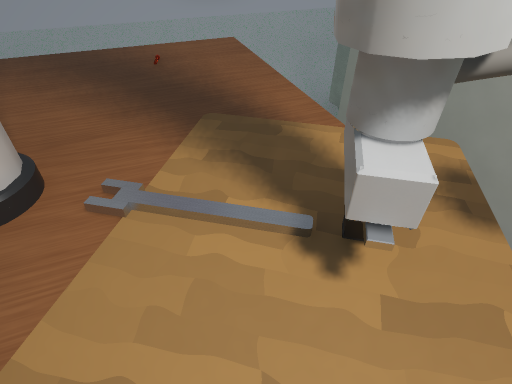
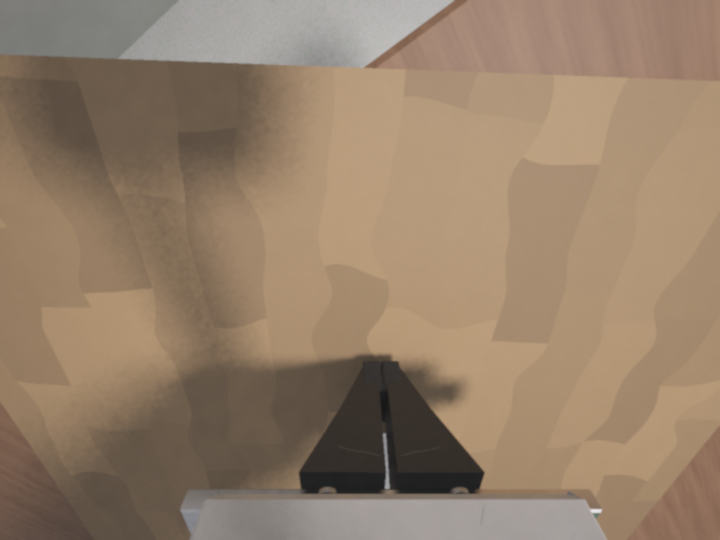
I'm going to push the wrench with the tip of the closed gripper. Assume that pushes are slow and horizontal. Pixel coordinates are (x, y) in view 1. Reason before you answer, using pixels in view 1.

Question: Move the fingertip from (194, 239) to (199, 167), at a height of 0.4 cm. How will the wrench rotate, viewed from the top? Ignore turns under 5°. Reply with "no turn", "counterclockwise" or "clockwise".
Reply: Center of mass: (188, 208)
Looking along the push, its line passes 0.6 cm right of the center of mass.
Pushing on the right turns it counterclockwise.
Answer: counterclockwise
